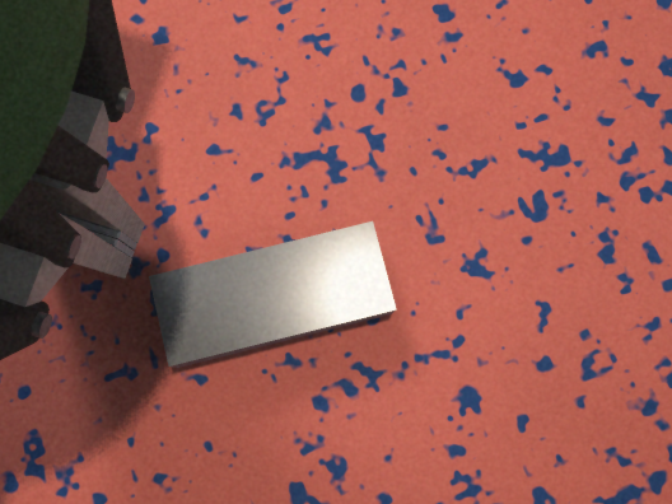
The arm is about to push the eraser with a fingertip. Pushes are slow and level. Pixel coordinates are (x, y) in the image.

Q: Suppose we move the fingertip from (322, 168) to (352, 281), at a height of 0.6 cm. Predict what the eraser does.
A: It slides, and turns clockwise by about 35° (seen from above).
